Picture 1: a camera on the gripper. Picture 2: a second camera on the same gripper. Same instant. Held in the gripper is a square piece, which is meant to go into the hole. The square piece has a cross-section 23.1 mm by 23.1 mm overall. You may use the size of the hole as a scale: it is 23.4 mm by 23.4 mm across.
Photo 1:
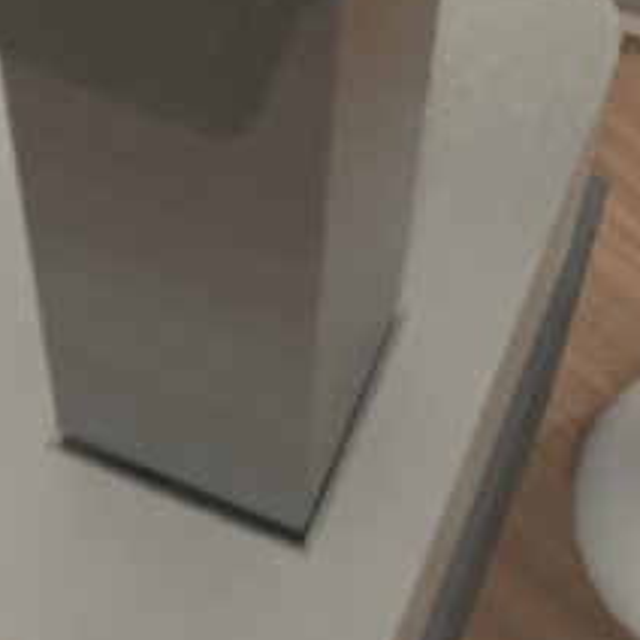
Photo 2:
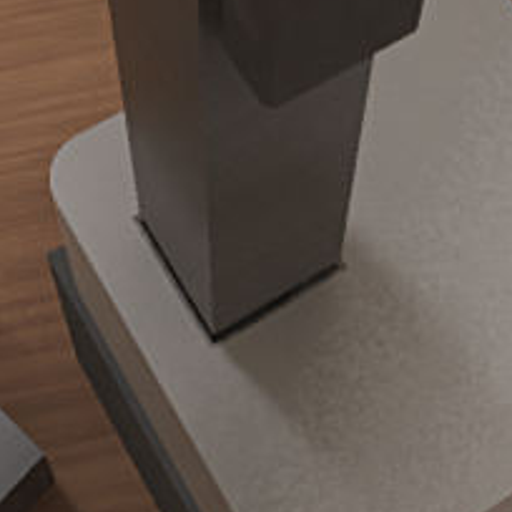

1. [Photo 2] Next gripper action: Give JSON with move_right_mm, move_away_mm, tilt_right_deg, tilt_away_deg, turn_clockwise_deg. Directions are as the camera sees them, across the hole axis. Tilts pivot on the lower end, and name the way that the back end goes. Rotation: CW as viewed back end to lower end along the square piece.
{"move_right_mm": 0.0, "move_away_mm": 0.0, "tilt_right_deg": 0, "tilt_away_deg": 0, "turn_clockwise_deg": 0}
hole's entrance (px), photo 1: (231, 375)
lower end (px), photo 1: (231, 362)
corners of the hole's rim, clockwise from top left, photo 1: (165, 218), (400, 310), (303, 544), (57, 441)
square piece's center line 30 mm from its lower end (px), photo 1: (231, 213)
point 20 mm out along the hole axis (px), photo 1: (231, 281)
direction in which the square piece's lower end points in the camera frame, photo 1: [0.00, 0.56, 0.83]
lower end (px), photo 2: (238, 235)
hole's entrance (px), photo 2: (238, 242)
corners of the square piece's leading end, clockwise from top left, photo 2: (139, 212), (262, 143), (340, 258), (213, 334)
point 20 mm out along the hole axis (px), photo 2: (239, 190)
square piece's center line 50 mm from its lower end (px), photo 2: (239, 82)
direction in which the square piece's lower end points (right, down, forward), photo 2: [0.00, 0.56, 0.83]
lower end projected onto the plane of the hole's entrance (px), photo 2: (238, 242)
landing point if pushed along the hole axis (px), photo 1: (231, 375)
